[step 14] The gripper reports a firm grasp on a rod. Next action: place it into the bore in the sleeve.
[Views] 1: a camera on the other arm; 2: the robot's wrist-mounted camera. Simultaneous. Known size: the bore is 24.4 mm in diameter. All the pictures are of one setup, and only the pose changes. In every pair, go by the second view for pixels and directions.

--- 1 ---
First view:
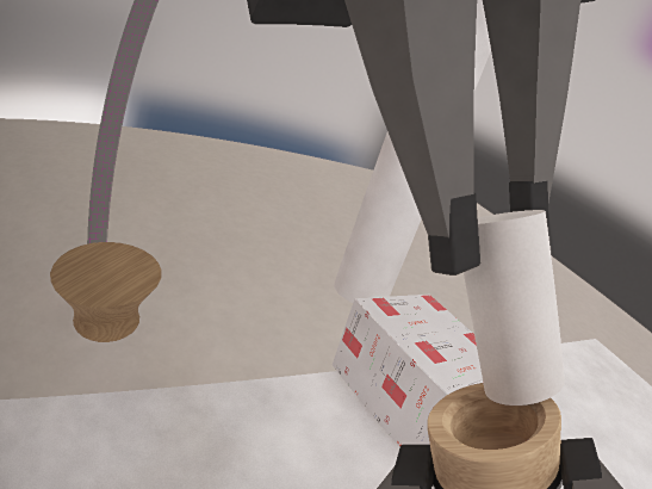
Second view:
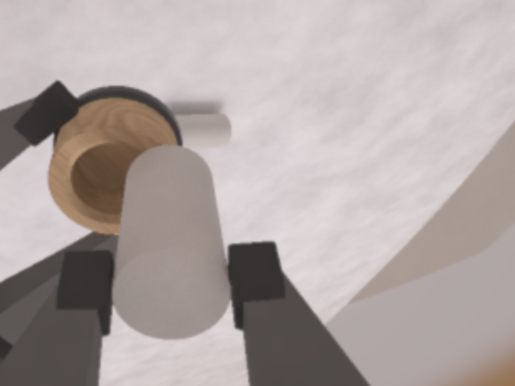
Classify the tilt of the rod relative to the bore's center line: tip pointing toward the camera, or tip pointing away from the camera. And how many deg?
Away, 7.3°
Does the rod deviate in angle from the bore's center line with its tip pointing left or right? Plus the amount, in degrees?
Right, 0.5°
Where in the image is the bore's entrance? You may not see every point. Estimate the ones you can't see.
(112, 184)

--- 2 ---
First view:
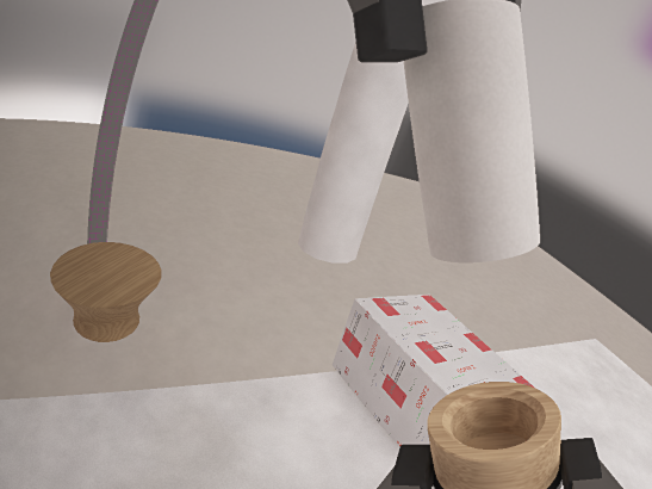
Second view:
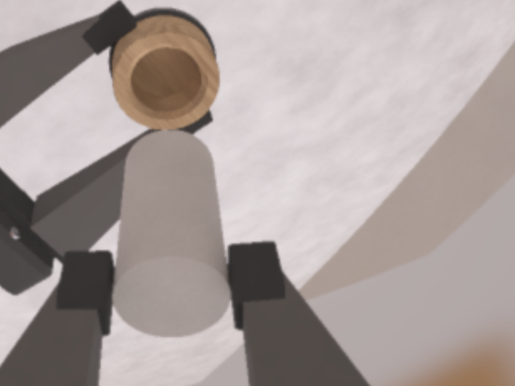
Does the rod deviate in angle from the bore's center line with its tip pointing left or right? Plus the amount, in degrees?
Right, 4.2°
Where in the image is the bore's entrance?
(166, 82)

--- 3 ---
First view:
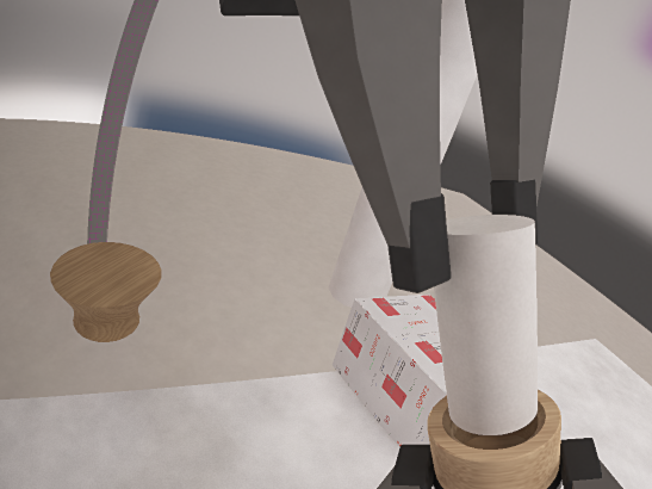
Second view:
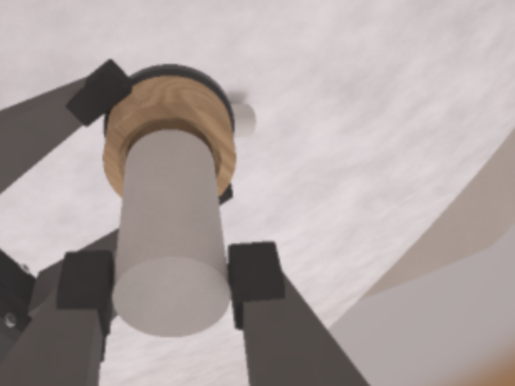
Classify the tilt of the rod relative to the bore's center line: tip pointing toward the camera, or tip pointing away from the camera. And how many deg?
0.0°
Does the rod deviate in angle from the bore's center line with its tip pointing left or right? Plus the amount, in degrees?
0.0°
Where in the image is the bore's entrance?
(169, 162)

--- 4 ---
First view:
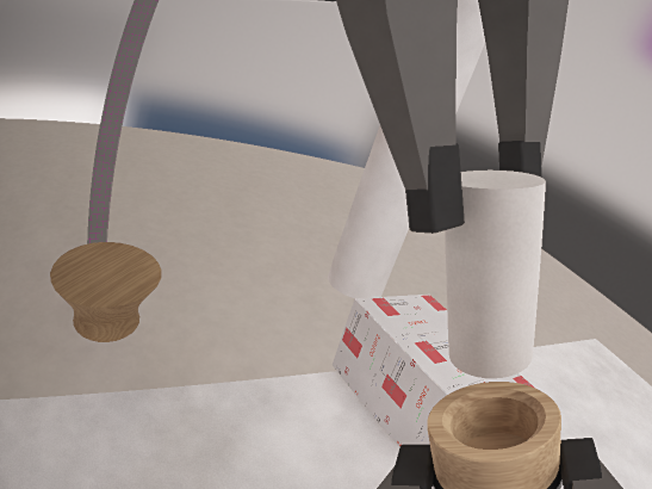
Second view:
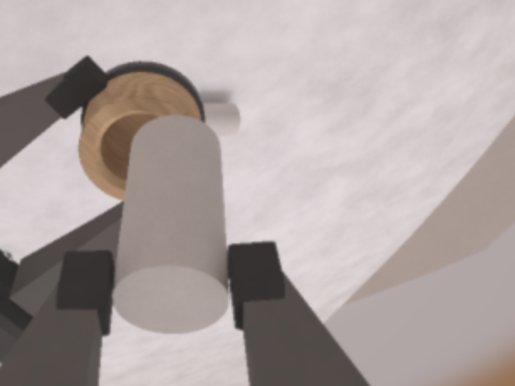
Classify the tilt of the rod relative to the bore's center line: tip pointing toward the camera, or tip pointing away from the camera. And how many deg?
Toward, 7.7°
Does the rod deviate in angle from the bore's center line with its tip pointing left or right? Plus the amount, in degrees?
Right, 2.1°
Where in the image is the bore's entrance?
(140, 153)

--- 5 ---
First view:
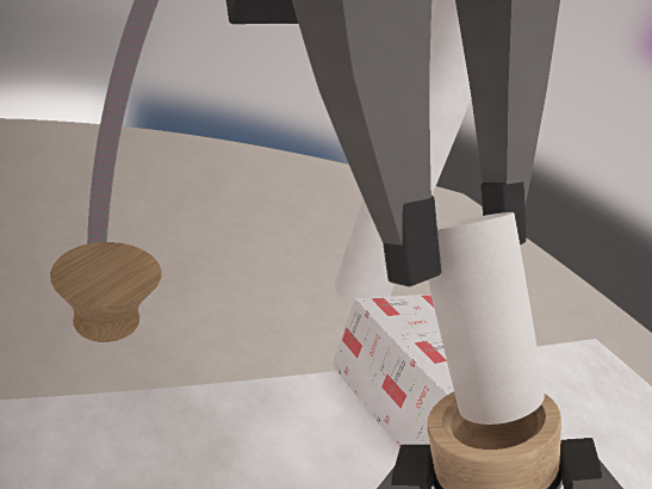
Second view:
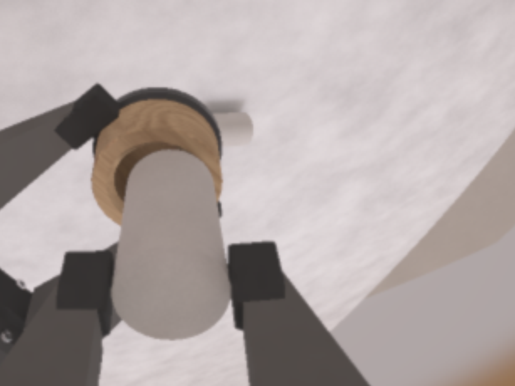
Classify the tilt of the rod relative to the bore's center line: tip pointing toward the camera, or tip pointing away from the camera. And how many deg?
Away, 9.5°
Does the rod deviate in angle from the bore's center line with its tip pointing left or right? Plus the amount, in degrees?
Right, 0.4°
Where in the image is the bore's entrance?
(156, 185)

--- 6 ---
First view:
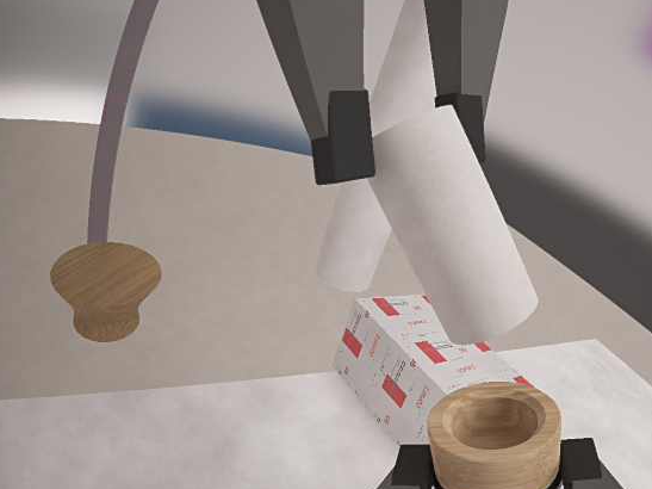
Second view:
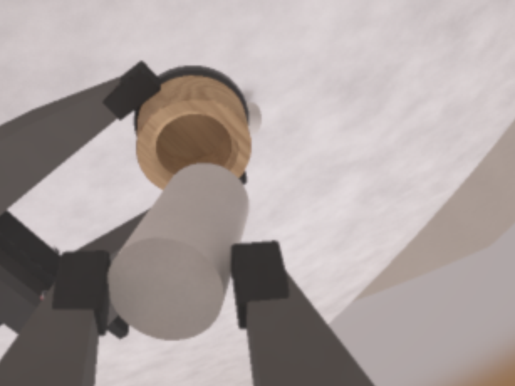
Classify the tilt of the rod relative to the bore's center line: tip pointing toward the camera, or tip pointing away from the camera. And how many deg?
Away, 16.6°
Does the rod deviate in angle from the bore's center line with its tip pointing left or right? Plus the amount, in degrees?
Right, 11.8°
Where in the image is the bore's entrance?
(194, 150)
